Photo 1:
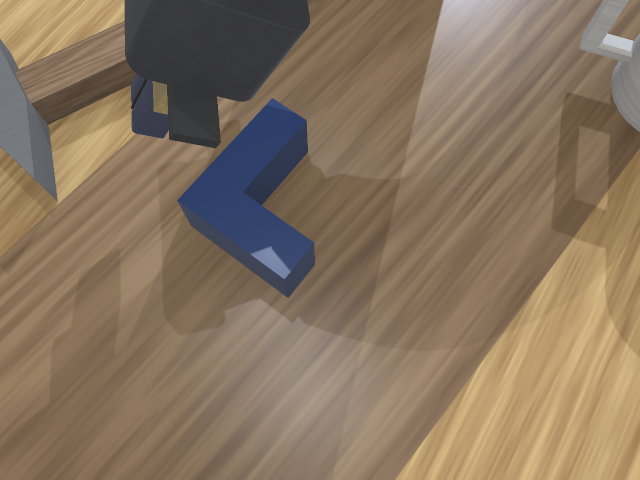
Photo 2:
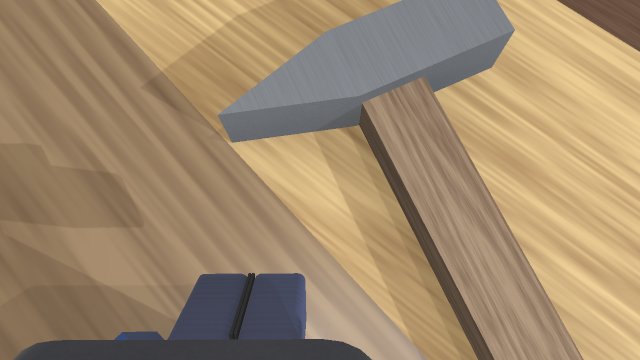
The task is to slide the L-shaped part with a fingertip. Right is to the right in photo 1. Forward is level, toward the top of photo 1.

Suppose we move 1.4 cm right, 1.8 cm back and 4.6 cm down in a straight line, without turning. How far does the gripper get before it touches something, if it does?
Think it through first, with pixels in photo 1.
Path of the gripper's tip: (147, 111) to (193, 184)
Height above the table: 5.1 cm to 0.5 cm
After 3.4 cm, a finger hits the L-shaped part at (207, 168).
Answer: About 3.4 cm
